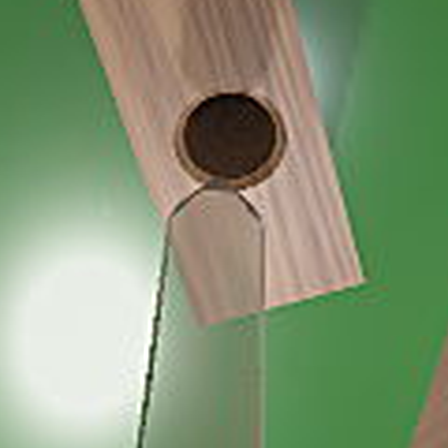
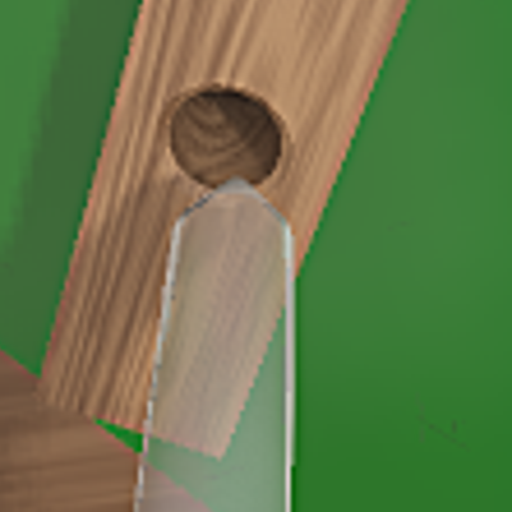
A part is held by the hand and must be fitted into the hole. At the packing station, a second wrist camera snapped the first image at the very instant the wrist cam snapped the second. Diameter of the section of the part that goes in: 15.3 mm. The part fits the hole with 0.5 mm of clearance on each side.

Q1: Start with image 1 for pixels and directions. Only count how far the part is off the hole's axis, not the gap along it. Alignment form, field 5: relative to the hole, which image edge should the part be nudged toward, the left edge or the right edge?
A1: Right edge

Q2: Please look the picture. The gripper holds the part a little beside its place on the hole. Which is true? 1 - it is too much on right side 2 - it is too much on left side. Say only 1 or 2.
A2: 2

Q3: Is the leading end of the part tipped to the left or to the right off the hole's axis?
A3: Right

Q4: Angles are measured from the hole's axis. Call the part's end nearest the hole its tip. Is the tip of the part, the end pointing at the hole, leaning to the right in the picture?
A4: Yes

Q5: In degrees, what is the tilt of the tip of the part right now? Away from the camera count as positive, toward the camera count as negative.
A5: -4°

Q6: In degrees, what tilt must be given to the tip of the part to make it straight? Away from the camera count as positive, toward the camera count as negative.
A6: +4°

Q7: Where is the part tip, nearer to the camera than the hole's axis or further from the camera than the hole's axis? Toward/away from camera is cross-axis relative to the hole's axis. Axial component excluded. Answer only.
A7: Further

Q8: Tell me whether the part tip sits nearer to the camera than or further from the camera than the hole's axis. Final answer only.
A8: Further

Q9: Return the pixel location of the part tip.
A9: [218, 187]

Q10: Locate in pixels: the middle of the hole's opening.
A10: [230, 140]

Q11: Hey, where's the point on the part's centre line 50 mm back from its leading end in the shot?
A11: [204, 384]

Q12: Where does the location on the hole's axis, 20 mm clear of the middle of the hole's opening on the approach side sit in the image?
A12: [237, 192]

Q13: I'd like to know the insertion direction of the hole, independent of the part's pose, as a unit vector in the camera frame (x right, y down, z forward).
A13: [-0.08, -0.54, 0.84]

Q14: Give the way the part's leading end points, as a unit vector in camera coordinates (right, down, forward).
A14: [0.00, -0.60, 0.80]

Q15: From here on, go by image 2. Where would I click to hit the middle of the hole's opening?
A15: [222, 147]

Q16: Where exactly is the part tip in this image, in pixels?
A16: [236, 190]

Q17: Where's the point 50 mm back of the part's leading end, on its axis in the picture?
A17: [218, 433]

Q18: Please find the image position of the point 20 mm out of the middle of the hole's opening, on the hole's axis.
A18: [199, 223]

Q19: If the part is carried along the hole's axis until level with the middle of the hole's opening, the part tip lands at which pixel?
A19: [249, 144]

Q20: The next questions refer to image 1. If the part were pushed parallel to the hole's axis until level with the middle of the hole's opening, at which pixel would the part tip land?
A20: [215, 155]
